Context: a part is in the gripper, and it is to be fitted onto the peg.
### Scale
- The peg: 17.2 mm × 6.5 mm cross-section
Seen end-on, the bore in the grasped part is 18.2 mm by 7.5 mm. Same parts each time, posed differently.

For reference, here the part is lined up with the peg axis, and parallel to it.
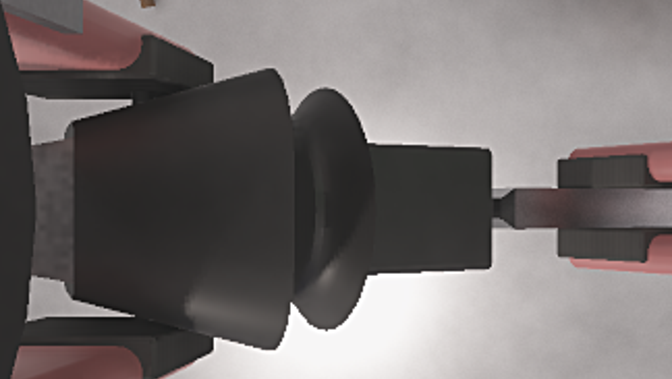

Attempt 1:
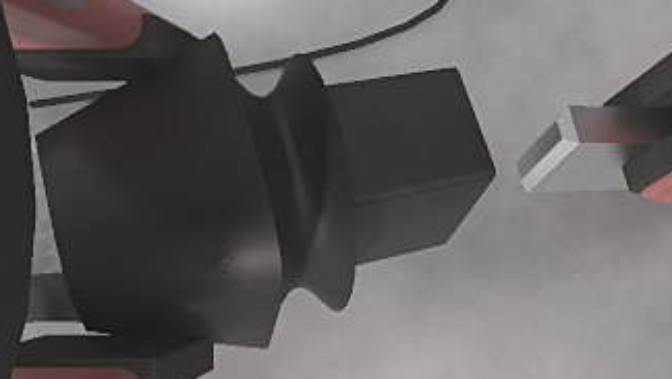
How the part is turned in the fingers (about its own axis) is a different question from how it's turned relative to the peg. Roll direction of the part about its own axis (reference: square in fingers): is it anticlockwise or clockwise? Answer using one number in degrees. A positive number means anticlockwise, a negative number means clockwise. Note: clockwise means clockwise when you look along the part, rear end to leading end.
23

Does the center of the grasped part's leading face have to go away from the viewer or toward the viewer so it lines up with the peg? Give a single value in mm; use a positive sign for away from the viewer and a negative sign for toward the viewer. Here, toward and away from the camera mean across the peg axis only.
-3

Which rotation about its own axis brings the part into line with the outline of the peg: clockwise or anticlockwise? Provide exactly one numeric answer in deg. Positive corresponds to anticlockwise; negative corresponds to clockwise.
1
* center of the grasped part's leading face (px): [450, 161]

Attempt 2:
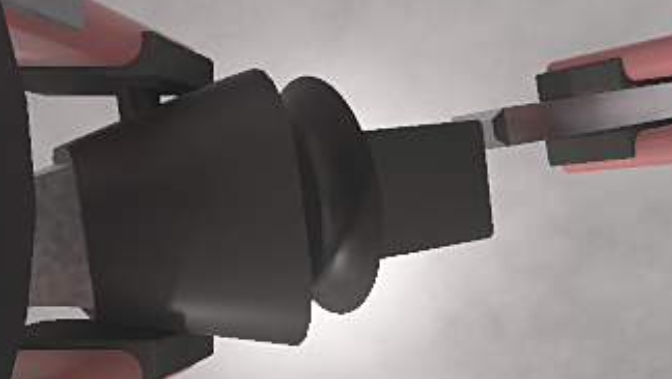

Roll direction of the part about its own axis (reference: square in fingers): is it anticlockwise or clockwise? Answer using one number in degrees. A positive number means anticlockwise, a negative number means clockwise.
-2

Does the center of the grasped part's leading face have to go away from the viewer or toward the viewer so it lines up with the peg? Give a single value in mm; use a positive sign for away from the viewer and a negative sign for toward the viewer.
5

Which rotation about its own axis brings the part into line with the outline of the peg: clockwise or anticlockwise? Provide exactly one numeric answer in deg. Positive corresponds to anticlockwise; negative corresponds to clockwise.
3
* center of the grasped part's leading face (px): [441, 178]

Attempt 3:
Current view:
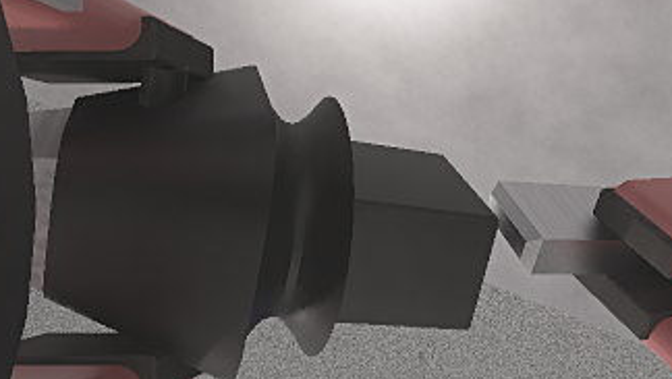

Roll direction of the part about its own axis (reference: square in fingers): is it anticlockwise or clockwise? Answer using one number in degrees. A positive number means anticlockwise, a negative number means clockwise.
-22

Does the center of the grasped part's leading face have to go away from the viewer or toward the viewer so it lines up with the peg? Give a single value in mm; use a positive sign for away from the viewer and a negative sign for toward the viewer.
-1

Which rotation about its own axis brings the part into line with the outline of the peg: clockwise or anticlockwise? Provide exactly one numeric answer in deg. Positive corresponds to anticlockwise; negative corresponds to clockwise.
-9
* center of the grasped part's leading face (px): [454, 236]

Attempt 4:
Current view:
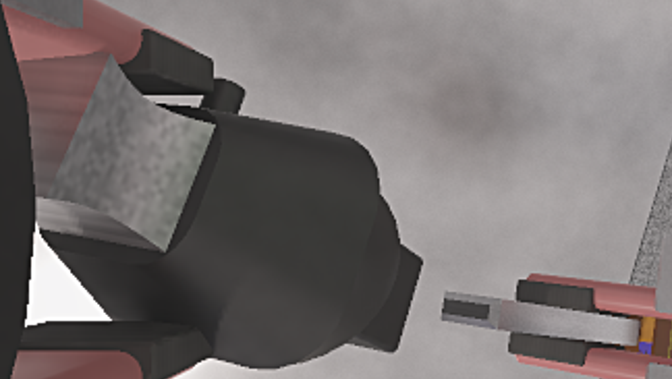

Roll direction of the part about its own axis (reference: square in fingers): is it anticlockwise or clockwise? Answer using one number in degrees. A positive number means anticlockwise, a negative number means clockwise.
-7

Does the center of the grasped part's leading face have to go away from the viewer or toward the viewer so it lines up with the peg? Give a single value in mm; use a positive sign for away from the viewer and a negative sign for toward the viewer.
2

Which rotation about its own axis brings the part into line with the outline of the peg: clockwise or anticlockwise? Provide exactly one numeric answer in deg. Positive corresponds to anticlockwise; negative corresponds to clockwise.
0
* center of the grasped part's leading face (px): [344, 292]

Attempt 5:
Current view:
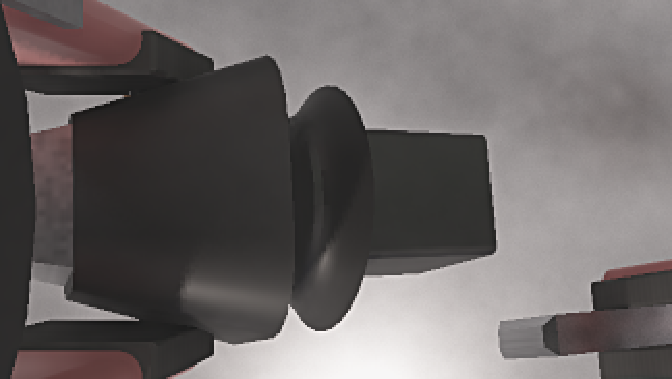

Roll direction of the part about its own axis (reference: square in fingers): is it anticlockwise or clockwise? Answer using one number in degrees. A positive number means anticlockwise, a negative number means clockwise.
10

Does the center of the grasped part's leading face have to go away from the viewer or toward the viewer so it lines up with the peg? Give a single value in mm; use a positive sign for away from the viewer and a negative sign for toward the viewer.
-1

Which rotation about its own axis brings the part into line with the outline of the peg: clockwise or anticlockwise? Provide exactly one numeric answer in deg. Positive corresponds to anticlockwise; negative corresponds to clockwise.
0
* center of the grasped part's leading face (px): [449, 209]

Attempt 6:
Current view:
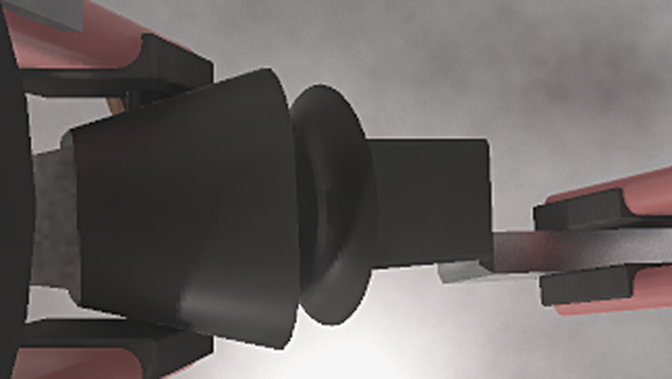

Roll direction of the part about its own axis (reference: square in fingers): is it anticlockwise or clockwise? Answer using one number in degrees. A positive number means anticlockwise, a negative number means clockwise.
0

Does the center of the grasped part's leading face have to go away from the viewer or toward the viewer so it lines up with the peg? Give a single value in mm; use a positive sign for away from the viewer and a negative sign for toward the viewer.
-2

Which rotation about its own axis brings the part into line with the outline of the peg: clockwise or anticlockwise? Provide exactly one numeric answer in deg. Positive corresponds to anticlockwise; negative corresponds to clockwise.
9
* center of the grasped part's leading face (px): [447, 199]

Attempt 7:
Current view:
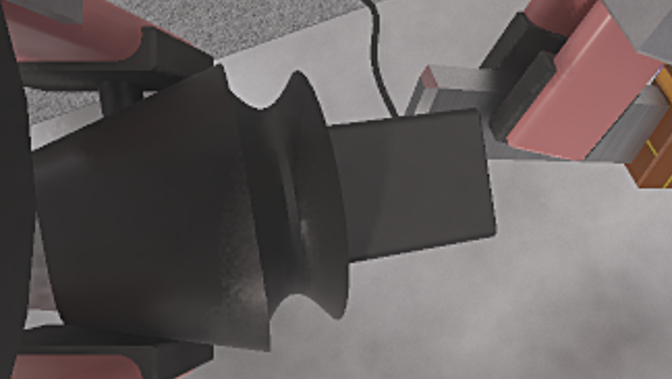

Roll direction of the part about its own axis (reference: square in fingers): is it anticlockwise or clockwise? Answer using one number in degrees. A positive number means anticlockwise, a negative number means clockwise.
-1

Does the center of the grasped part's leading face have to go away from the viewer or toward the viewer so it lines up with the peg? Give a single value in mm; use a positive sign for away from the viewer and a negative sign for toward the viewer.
30

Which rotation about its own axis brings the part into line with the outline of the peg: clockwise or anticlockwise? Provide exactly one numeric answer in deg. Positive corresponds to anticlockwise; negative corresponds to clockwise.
42
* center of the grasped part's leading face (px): [456, 174]
